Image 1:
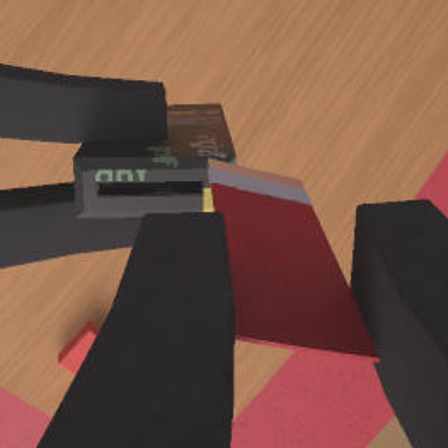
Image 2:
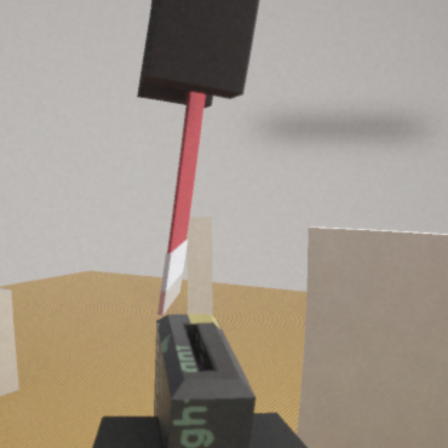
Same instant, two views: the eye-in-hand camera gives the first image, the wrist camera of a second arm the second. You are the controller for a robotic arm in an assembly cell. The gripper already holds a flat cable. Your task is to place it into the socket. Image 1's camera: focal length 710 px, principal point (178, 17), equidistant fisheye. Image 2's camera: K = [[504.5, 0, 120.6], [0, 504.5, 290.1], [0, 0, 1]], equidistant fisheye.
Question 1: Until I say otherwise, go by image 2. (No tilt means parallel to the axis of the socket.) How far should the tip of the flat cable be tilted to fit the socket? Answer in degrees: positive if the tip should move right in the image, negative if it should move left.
+6°

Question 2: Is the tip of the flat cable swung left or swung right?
It's swung left.

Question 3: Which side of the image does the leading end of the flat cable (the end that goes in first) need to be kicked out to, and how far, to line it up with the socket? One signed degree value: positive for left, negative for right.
-6°

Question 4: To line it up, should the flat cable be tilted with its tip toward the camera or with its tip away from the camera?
Tilt it 2° with its tip away from the camera.

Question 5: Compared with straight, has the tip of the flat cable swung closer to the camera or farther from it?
closer

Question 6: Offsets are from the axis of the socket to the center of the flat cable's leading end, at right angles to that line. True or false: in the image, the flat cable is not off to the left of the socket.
False

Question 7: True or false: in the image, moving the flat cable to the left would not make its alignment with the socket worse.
False

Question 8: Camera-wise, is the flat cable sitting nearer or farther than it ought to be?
farther

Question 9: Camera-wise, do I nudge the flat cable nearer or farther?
nearer

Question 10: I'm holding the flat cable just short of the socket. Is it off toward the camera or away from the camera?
It's off away from the camera.
